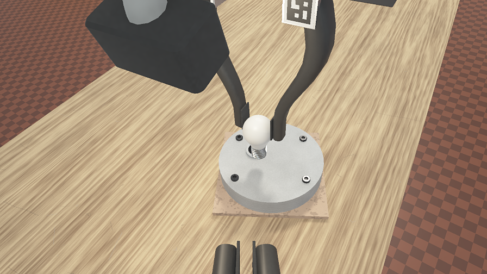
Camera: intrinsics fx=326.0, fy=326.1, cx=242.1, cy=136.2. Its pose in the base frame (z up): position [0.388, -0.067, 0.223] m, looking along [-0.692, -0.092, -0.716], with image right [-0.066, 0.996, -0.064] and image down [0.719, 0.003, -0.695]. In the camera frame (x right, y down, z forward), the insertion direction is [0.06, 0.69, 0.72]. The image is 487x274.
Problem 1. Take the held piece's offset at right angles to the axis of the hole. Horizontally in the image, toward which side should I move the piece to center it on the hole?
The left.

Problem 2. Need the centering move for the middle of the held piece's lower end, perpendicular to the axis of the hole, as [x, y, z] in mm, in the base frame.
[-14.8, -3.2, 0.0]

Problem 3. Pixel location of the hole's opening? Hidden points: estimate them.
(256, 149)

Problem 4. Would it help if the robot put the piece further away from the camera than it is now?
Yes

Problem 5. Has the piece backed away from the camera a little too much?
No

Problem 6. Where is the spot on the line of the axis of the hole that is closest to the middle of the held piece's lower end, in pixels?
(255, 140)

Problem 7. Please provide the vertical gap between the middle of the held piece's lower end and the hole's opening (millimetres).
10.8 mm

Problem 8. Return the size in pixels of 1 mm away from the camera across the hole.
0.9

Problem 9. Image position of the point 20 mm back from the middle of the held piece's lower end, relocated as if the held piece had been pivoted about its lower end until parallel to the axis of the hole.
(258, 136)

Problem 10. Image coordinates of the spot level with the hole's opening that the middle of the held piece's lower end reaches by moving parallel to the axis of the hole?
(259, 162)

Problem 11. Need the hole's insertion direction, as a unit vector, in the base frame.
[0.00, 0.00, -1.00]

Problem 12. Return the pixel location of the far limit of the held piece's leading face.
(258, 148)

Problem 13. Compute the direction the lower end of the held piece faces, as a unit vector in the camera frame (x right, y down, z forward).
[0.06, 0.69, 0.72]

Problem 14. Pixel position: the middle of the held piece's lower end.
(259, 154)

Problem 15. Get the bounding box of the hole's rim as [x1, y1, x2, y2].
[248, 143, 264, 155]

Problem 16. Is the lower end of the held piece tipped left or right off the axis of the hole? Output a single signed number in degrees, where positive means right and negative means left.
0

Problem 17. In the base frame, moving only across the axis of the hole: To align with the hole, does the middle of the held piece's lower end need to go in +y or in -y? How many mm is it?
-y, 3.2 mm
